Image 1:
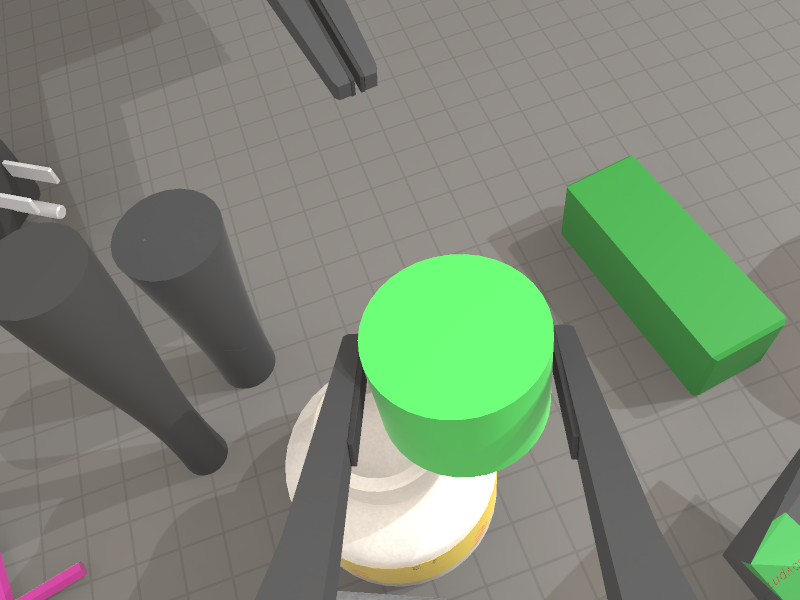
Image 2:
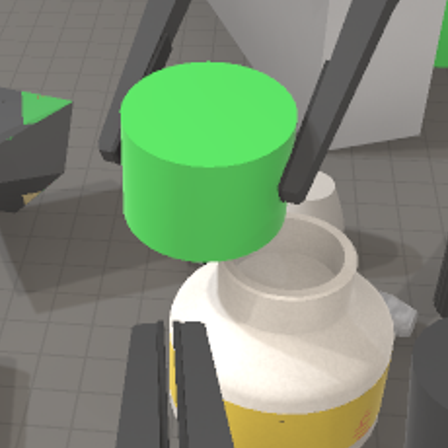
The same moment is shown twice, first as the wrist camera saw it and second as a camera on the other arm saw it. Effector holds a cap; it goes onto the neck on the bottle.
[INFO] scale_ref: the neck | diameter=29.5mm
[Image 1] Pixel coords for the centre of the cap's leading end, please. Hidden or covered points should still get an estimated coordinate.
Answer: (464, 397)

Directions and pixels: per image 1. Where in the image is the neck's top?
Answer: (378, 423)

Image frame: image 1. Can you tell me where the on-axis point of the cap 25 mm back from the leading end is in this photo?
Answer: (454, 331)

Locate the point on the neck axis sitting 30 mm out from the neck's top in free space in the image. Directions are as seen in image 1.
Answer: (356, 360)

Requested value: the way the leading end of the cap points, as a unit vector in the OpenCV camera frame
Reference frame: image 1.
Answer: [0.14, 0.57, 0.81]

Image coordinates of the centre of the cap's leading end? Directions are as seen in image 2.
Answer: (204, 206)

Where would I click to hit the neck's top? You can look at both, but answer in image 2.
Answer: (287, 252)

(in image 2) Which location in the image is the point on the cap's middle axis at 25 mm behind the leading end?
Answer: (208, 111)

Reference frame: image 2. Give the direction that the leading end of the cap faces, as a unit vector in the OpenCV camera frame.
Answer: [0.05, 0.70, 0.72]

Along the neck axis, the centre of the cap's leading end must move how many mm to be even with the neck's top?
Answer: 7.9 mm

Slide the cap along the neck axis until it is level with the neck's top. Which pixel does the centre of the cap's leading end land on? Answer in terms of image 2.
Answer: (203, 235)

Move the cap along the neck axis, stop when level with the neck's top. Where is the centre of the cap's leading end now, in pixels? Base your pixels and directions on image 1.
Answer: (465, 412)

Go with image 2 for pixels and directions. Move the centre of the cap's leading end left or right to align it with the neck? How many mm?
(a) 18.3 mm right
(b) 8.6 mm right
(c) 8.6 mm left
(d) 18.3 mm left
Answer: a

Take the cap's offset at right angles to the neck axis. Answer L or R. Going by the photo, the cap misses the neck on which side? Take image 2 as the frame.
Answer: L

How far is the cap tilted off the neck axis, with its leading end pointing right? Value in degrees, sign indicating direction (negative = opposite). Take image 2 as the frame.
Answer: -0.6

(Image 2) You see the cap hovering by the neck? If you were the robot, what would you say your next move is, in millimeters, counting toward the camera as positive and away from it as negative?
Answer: +4.2 mm

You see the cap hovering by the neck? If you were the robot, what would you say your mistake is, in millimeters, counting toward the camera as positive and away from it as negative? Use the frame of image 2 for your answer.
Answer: -4.2 mm

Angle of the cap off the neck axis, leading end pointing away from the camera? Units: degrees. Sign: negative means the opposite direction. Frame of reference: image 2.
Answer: 4.3

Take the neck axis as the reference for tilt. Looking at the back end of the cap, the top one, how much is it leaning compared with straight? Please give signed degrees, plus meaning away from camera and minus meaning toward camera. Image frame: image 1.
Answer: +4.1°

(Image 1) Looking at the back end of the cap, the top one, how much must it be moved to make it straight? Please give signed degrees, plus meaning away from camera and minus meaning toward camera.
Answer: -4.1°
